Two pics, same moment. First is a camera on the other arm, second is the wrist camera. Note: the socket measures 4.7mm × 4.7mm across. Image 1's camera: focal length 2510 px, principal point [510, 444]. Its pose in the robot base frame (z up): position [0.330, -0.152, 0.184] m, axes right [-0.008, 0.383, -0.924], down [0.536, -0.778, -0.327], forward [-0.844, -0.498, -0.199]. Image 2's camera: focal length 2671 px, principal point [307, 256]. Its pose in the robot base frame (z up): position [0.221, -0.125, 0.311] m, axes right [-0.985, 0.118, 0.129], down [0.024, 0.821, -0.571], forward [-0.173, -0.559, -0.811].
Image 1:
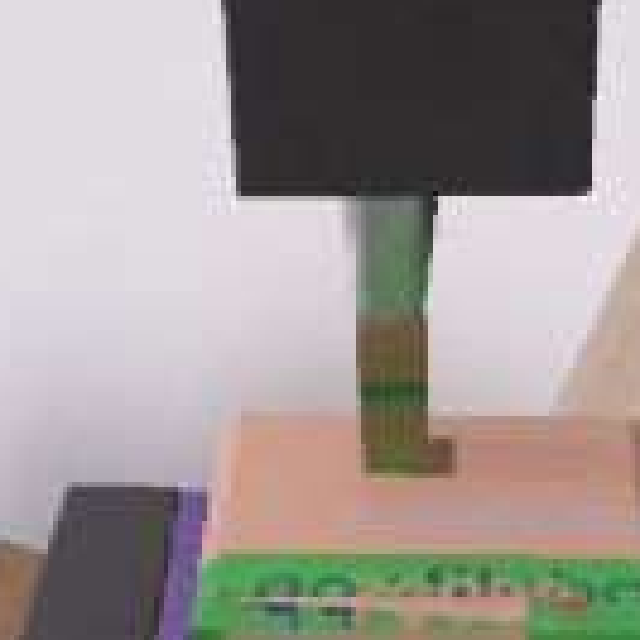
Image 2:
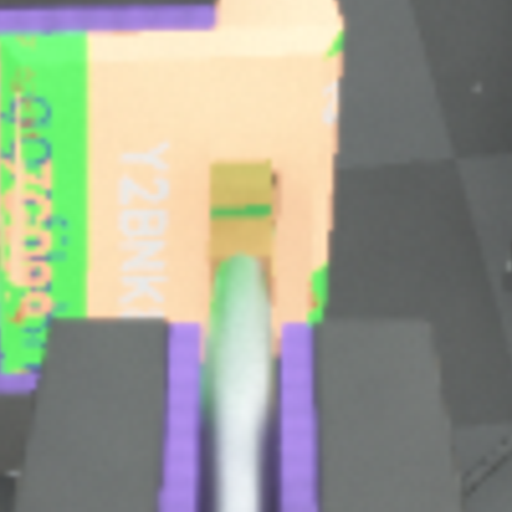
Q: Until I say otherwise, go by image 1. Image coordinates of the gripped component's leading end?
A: [393, 452]

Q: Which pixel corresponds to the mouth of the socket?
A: [418, 454]

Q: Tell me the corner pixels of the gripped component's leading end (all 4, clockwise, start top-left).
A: [358, 433], [423, 429], [428, 471], [363, 475]

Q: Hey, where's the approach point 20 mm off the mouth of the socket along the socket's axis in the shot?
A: [421, 181]

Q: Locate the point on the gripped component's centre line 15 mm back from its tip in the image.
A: [389, 268]

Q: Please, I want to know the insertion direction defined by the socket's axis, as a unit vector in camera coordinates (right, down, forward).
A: [-0.03, 0.84, 0.54]

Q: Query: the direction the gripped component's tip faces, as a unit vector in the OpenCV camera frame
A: [-0.02, 0.76, 0.65]

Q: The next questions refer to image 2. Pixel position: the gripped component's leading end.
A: [242, 185]

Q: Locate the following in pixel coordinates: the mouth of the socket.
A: [246, 200]

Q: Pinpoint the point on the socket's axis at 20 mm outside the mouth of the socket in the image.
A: [288, 366]

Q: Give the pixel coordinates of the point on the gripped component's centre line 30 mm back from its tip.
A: [239, 440]

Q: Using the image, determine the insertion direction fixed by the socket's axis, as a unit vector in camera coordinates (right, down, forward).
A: [-0.16, -0.56, 0.81]

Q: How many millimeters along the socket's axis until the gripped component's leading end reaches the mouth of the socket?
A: 0 mm

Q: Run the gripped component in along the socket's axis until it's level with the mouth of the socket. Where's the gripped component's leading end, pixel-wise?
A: [241, 181]

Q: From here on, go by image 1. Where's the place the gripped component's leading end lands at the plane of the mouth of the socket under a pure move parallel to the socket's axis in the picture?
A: [393, 457]

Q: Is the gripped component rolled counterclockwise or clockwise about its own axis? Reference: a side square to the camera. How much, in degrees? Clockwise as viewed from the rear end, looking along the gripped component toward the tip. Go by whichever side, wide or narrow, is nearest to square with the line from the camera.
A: Can't tell exactly from this view: probably between 7 degrees clockwise and 25 degrees counterclockwise. A closer look or another angle would help.

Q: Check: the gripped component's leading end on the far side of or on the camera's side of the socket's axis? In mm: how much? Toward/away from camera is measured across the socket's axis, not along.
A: 0 mm

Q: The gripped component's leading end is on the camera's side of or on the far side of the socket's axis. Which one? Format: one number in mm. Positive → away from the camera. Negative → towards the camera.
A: 0

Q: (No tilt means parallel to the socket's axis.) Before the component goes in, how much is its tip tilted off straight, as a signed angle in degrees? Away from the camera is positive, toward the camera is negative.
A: +8°

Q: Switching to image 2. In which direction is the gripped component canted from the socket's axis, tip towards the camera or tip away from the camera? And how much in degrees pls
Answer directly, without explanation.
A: Away, 3 degrees
